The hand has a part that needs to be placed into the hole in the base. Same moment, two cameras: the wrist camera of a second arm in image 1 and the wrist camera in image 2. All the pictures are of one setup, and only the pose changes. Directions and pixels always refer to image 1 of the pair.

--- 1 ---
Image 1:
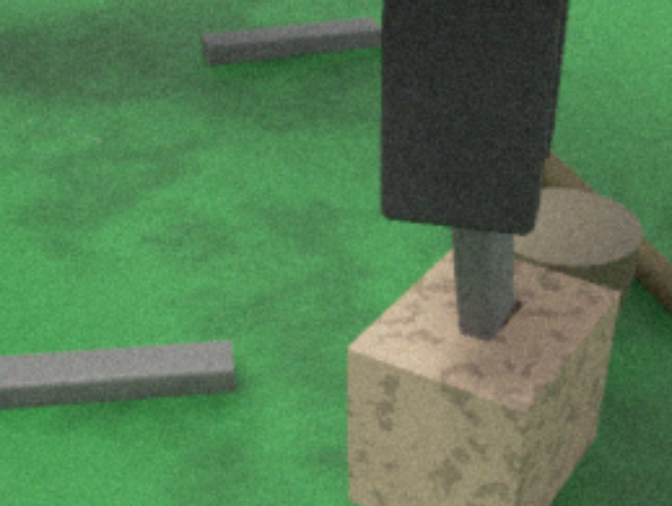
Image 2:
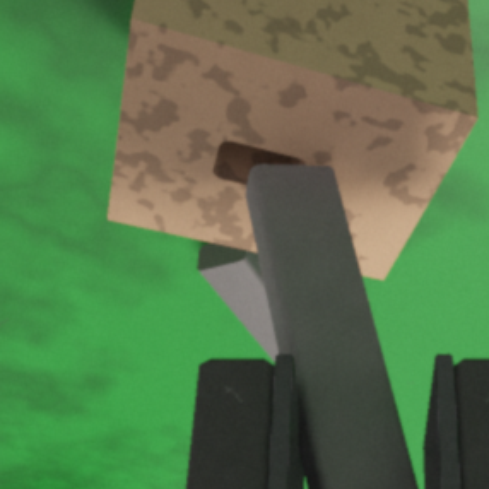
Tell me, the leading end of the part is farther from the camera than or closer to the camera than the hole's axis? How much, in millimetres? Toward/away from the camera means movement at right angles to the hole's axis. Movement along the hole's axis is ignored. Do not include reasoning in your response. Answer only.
closer, 3.9 mm

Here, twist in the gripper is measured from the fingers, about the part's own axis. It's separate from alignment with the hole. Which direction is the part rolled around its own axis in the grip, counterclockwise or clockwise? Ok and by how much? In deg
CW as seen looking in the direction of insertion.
clockwise, 16°

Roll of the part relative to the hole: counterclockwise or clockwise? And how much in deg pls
counterclockwise, 3°

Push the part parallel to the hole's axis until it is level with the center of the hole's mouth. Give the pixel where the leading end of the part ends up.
(486, 323)

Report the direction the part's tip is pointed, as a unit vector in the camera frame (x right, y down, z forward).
[0.09, 0.58, 0.81]

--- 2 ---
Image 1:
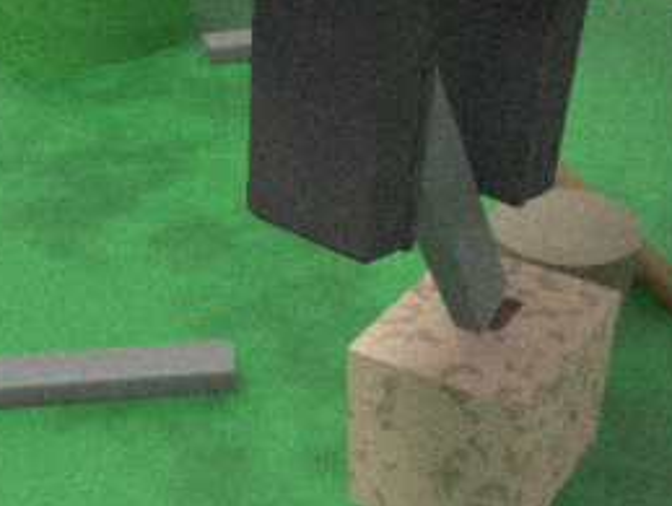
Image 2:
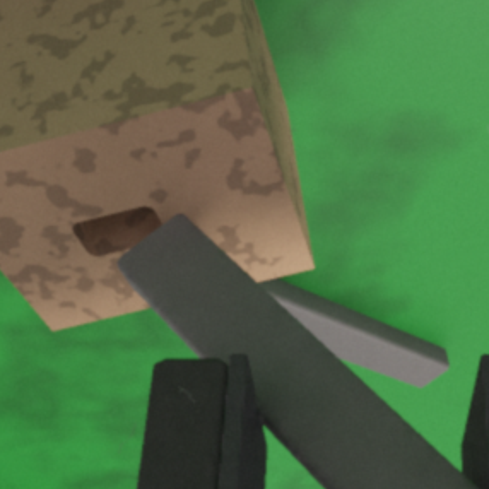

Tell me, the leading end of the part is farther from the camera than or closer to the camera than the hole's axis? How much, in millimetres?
closer, 4.2 mm

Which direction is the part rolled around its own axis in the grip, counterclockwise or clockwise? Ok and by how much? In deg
counterclockwise, 12°

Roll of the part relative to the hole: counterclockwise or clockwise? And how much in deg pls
0°

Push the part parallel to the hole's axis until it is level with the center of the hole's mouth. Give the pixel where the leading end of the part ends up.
(478, 323)

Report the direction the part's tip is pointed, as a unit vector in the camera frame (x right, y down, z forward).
[0.24, 0.33, 0.91]

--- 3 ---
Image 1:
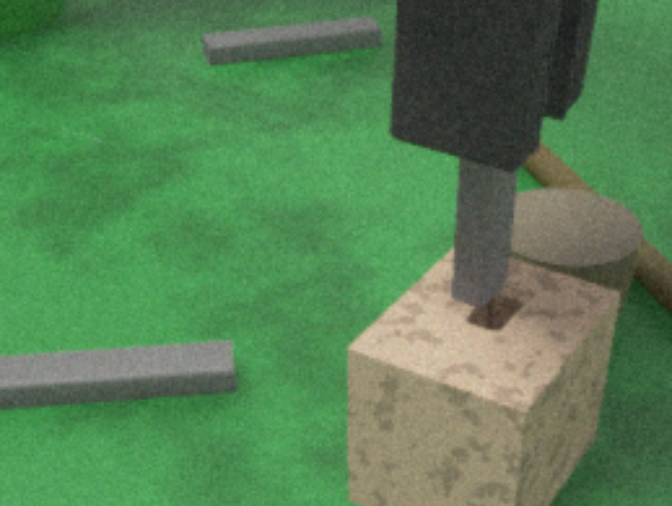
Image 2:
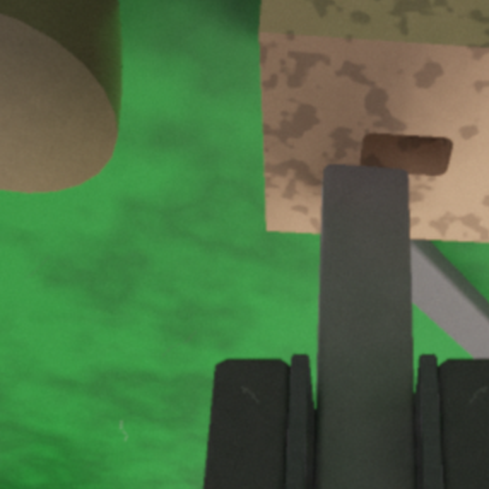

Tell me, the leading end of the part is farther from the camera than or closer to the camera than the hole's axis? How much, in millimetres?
farther, 6.9 mm

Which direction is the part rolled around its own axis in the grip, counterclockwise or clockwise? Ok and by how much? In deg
clockwise, 6°

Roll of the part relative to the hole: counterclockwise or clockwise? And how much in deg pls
clockwise, 2°

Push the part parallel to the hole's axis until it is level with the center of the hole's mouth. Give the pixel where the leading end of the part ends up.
(479, 289)

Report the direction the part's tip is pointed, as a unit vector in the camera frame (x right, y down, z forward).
[-0.03, 0.73, 0.68]

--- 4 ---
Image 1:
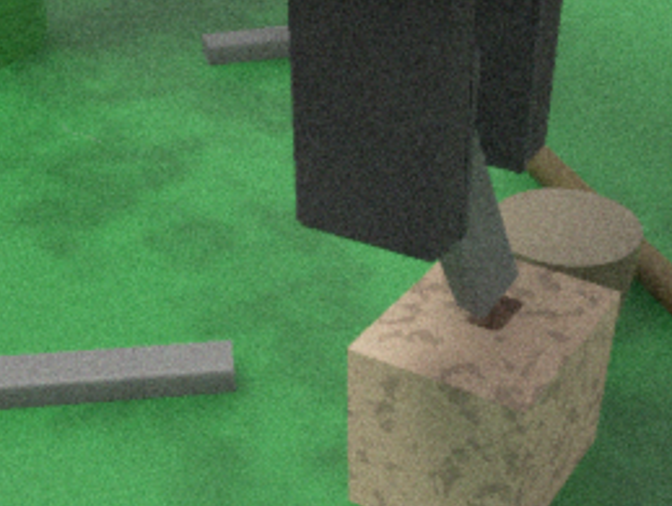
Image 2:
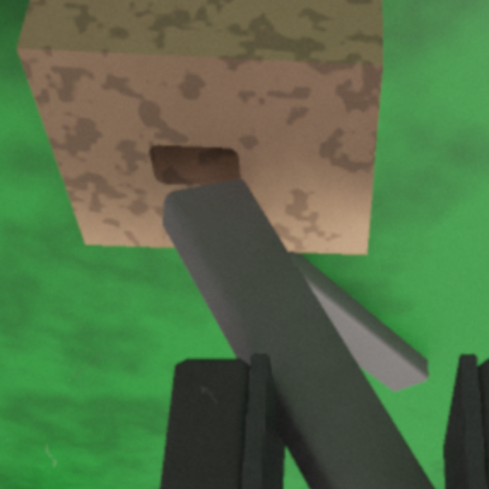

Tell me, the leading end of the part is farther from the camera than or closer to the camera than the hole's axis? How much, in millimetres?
closer, 0.8 mm

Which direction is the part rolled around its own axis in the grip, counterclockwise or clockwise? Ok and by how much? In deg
clockwise, 17°

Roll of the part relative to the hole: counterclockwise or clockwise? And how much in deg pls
clockwise, 13°

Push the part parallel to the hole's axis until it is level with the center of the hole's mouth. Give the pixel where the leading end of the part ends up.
(484, 313)

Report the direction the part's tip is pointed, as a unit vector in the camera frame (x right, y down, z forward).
[0.24, 0.37, 0.90]

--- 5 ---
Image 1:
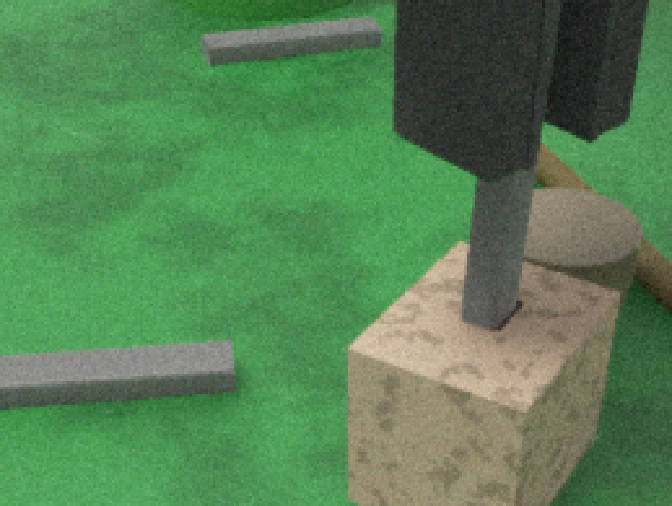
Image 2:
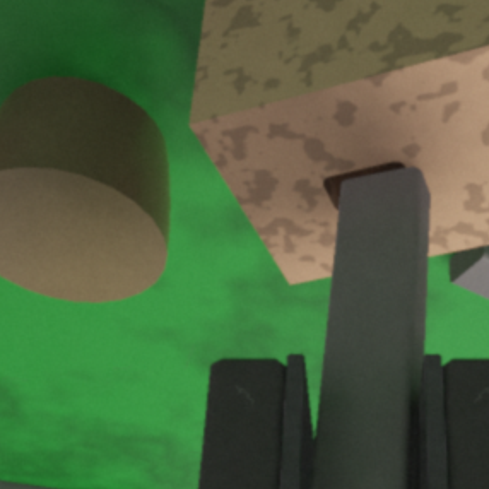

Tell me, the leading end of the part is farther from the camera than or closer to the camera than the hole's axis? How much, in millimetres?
closer, 2.2 mm

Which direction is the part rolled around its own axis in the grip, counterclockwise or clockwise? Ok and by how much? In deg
counterclockwise, 19°

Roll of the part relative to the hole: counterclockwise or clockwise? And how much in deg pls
counterclockwise, 1°

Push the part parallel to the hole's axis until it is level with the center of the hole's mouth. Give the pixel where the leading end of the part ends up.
(487, 317)

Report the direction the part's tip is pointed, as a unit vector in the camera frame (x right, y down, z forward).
[-0.08, 0.77, 0.64]
